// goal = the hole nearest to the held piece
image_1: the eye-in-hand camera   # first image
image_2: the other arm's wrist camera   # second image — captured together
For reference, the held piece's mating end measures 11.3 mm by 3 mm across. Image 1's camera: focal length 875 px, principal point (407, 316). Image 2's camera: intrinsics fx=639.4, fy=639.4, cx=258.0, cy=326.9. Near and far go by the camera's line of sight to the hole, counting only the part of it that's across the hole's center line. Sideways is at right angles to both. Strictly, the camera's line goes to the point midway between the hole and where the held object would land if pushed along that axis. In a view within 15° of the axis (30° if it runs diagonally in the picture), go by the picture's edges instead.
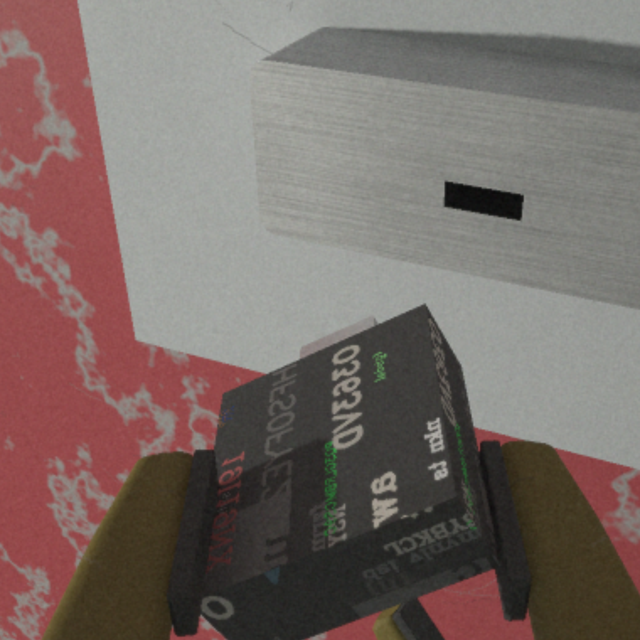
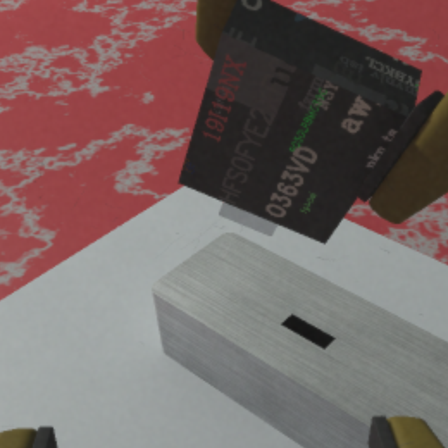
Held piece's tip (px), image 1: (341, 338)
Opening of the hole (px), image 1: (483, 200)
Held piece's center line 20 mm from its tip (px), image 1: (343, 436)
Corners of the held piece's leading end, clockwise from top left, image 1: (302, 346), (371, 315), (381, 330), (312, 360)
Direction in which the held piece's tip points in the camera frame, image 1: [-0.07, -0.56, 0.83]
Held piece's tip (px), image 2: (246, 220)
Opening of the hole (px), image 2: (307, 331)
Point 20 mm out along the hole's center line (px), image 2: (311, 265)
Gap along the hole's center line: 32.0 mm
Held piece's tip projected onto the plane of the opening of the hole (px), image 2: (250, 332)
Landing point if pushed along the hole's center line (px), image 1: (421, 238)

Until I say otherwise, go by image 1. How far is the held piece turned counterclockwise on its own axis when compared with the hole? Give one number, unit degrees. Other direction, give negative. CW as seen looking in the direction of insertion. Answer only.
27

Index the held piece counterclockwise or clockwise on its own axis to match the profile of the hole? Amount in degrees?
27° clockwise

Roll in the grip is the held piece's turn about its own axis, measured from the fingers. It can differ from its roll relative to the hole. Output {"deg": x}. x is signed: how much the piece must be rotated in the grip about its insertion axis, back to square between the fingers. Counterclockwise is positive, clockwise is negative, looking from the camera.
{"deg": -27}

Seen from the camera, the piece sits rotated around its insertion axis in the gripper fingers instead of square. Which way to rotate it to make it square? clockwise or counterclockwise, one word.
clockwise

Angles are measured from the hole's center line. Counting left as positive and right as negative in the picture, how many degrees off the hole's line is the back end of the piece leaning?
-22°

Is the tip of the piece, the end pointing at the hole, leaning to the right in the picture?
No

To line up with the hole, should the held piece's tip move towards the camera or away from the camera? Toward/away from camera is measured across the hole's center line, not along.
Towards

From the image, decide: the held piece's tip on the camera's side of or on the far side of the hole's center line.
Far side

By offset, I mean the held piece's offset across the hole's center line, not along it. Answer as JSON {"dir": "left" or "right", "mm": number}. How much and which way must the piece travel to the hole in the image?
{"dir": "right", "mm": 4.2}

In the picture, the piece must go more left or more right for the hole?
More right
